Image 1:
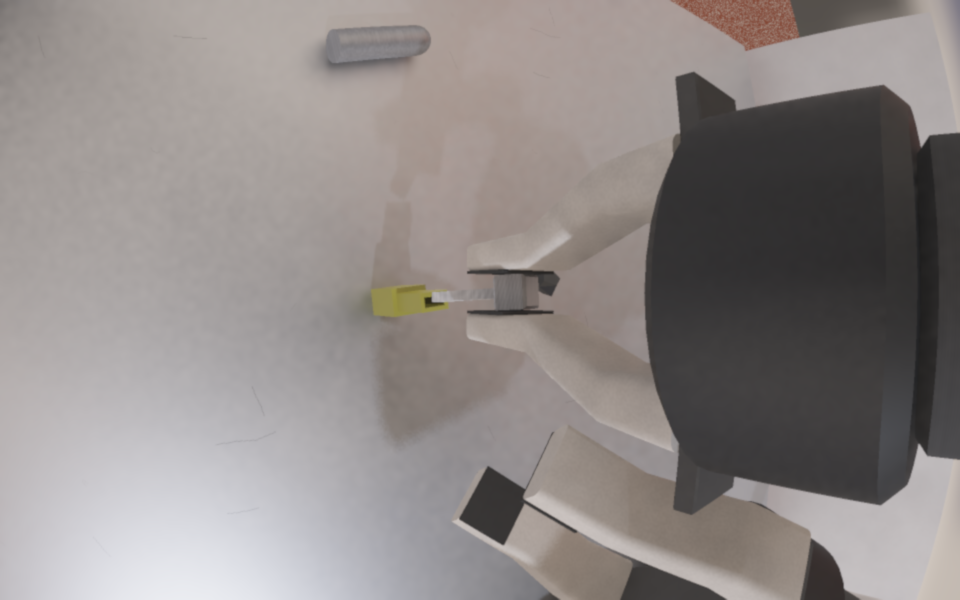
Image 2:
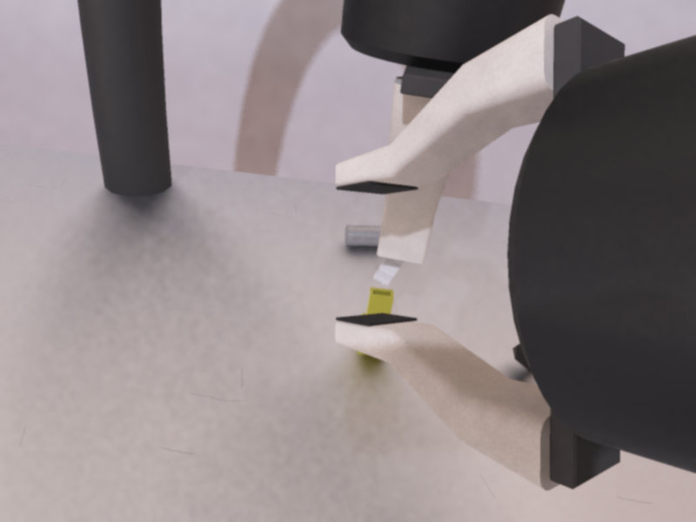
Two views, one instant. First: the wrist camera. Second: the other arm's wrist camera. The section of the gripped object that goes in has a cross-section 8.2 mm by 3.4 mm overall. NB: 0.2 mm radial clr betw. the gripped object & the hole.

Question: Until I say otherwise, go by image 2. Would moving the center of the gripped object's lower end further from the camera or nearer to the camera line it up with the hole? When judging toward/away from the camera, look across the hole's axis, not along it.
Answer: Nearer
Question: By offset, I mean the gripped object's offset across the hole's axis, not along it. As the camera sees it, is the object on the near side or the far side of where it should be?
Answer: the far side
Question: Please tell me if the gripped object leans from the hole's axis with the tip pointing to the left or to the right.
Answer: Left
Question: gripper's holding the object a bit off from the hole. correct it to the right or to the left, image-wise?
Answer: to the right
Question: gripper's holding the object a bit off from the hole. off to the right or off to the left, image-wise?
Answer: to the left
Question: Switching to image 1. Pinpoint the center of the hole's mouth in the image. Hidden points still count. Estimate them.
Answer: [434, 301]
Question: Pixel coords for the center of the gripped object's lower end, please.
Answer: [438, 297]
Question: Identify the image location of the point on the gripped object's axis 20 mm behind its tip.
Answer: [485, 294]
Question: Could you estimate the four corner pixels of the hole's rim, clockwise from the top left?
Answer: [424, 297], [443, 294], [444, 304], [425, 307]
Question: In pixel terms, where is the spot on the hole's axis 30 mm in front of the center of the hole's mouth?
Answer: [483, 302]
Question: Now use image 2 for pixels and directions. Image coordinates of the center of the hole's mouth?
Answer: [381, 292]
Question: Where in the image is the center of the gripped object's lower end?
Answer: [379, 280]
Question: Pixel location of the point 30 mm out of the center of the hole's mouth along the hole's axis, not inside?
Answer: [390, 241]
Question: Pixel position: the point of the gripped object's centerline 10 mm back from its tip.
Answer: [390, 266]
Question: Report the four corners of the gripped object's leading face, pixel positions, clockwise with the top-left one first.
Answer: [373, 275], [387, 283], [386, 286], [372, 278]
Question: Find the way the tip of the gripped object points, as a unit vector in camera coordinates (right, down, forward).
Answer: [-0.47, 0.74, 0.47]
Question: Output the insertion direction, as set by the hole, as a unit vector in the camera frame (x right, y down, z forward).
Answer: [-0.11, 0.84, 0.52]
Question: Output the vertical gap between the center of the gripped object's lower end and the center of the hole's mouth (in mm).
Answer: 5.7
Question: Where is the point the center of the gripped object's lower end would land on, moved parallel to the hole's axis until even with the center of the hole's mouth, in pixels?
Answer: [378, 290]
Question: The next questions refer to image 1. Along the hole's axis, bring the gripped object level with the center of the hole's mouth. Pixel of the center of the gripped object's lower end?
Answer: [430, 296]
